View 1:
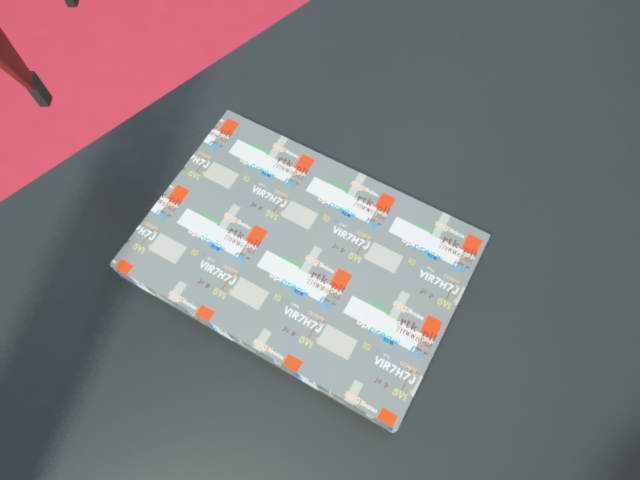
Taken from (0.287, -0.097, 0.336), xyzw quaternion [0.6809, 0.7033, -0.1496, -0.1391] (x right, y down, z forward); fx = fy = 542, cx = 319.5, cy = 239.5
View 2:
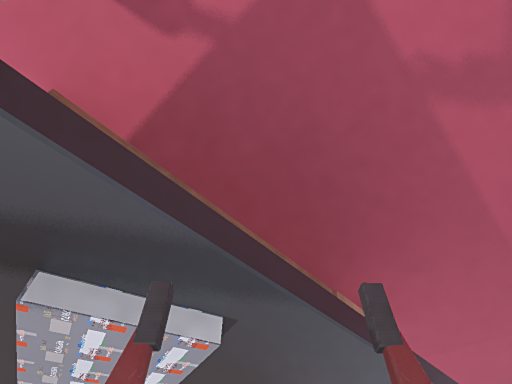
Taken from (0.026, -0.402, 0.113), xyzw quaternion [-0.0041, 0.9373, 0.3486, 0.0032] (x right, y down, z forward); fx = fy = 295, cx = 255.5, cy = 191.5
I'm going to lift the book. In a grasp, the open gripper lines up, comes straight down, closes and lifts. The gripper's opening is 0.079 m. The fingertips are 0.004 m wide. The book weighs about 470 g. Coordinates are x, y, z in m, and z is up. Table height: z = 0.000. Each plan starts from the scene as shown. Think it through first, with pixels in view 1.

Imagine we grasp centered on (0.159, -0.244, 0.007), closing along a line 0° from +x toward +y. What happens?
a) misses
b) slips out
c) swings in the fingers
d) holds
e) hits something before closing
Open fingertips: (95, 313) and (117, 201)
Their height above the table: 0.007 m
Way in: clear.
Between the pads: nothing. They close 0.007 m to the side of it.
Answer: a

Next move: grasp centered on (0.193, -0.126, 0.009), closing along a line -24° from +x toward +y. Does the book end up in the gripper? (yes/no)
Open fingertips: (253, 367) and (311, 256)
Their height above the table: 0.009 m
Way in: a finger hits the book at (315, 250).
Answer: no
